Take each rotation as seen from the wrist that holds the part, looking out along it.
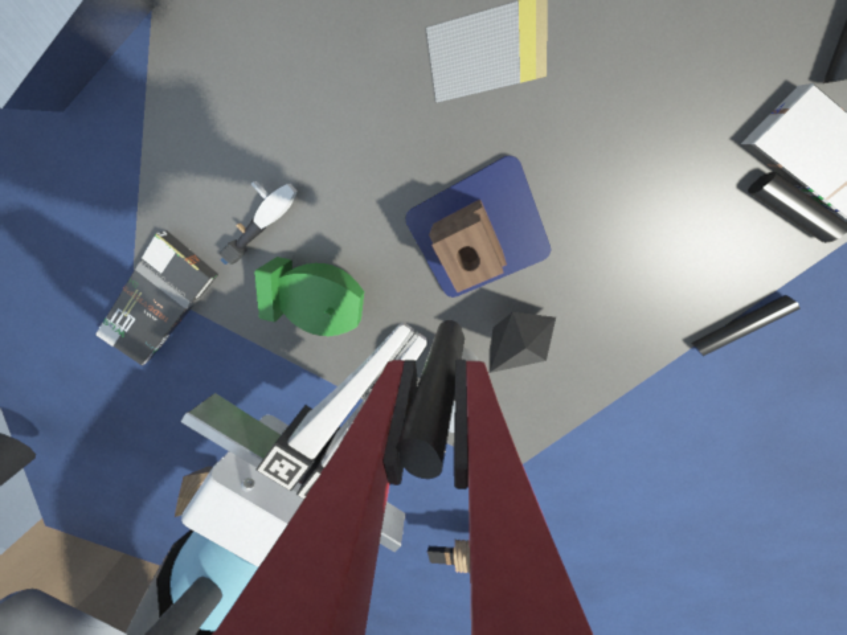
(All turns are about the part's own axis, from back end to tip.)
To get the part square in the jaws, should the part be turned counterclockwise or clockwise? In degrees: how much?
Clockwise, 19.0°

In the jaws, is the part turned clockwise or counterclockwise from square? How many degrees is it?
Counterclockwise, 19.0°

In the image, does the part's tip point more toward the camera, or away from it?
Away
